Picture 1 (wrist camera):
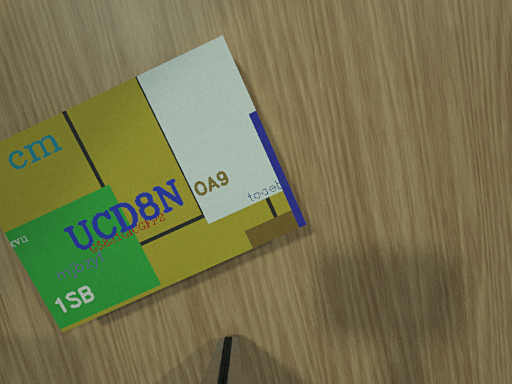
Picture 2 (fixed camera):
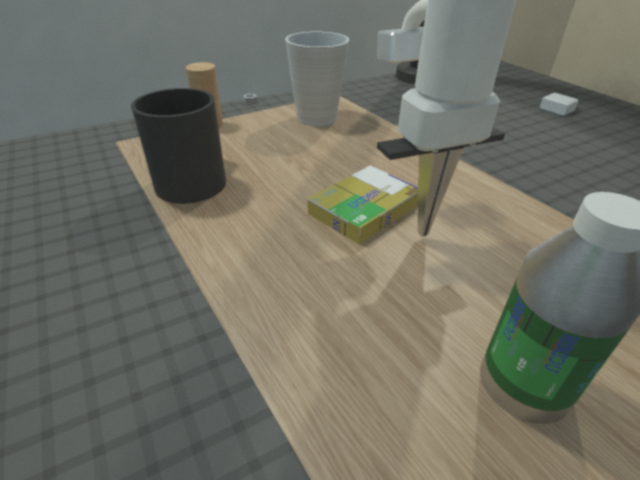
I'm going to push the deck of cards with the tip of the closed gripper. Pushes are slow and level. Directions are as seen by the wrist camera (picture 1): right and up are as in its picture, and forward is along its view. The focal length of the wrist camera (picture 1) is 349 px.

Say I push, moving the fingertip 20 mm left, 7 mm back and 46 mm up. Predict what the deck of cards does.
It slides along with almost no turn.
